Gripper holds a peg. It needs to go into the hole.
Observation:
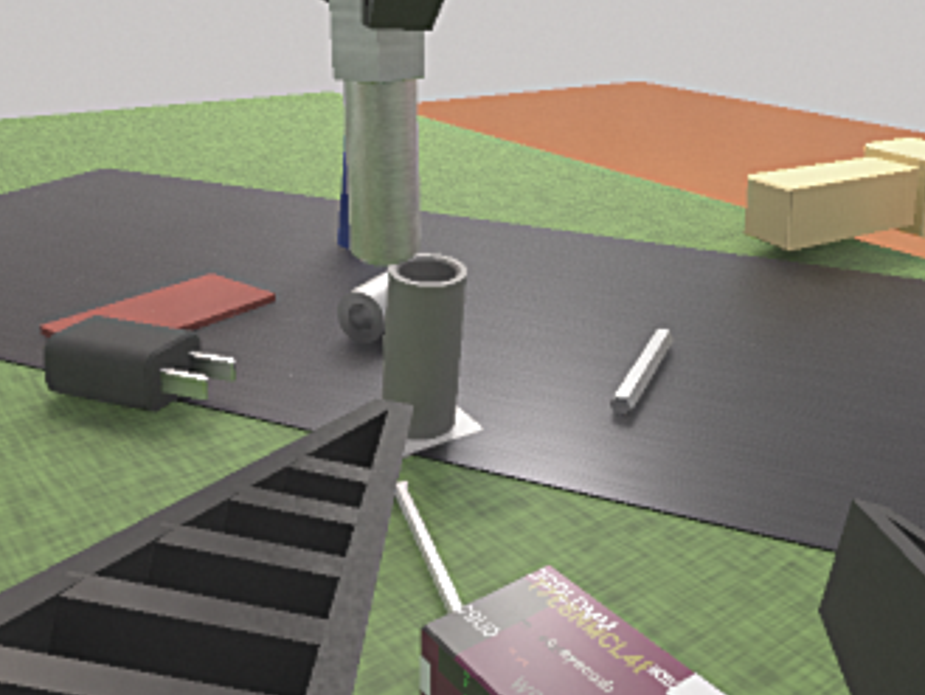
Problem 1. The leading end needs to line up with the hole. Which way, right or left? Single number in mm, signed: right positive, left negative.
10.0

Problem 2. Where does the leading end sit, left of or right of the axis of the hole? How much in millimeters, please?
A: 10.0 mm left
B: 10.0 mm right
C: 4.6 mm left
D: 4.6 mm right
A
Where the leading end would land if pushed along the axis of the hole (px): [381, 351]

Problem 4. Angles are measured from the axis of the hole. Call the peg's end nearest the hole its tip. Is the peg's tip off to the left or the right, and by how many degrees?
The right, 4.7°

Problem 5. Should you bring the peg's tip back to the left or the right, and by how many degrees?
The left, 4.7°
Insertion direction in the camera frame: [-0.10, 0.95, 0.29]
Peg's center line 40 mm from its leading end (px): [379, 75]

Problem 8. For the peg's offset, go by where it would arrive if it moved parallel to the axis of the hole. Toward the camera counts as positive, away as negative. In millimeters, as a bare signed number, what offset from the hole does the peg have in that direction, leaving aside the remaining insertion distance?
46.1

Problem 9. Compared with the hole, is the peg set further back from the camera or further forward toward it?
Further forward
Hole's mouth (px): [427, 269]
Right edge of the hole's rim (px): [457, 270]
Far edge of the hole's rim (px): [428, 257]
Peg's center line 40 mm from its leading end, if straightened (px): [395, 77]
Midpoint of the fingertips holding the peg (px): [373, 14]
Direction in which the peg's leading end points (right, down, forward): [-0.01, 0.96, 0.28]
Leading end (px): [386, 255]
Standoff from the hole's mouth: 23.3 mm
